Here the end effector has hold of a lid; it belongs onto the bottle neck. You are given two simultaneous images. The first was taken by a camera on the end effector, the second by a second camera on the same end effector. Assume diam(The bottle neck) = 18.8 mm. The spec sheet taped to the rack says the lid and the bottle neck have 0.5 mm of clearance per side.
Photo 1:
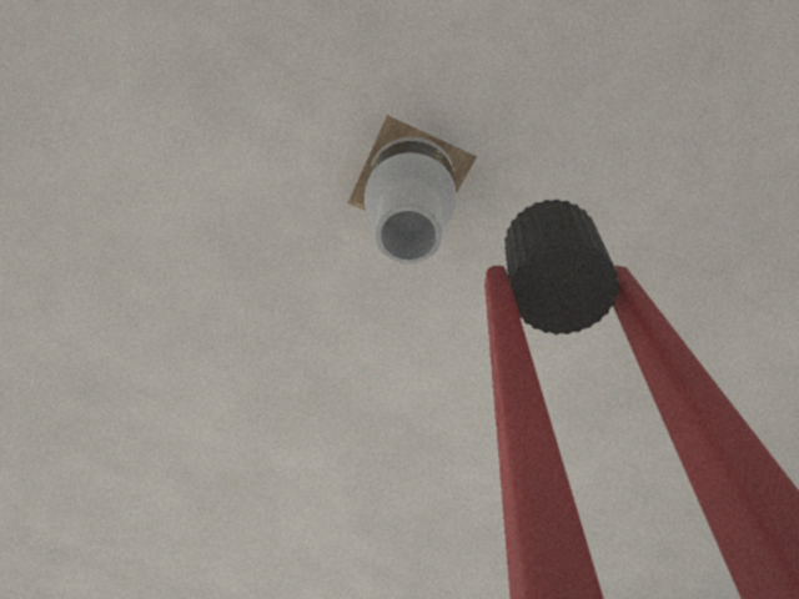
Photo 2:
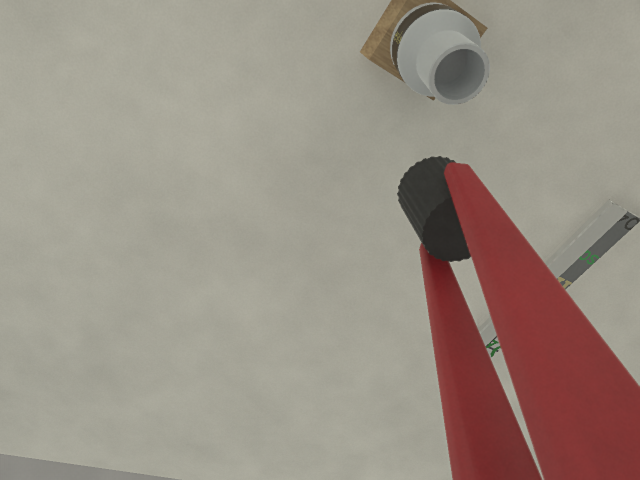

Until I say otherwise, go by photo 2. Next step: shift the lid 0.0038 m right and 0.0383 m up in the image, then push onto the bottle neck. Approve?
Not yet. Tilt the lid's back end 5 degrees left and 4 degrees down in the image, pivoting on its leading end. Then make that move, and guide it straight on.
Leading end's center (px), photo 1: (550, 241)
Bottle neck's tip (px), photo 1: (408, 236)
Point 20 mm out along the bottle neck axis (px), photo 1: (405, 274)
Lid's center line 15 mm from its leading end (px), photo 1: (557, 267)
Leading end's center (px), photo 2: (431, 188)
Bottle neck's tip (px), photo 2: (459, 75)
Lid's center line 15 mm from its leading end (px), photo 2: (447, 209)
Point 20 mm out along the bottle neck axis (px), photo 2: (481, 97)
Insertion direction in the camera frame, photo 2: [-0.05, -0.57, 0.82]
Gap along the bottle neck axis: 0.0027 m
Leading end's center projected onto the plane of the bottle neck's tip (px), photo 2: (429, 184)
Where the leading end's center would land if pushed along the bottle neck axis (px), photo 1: (548, 236)
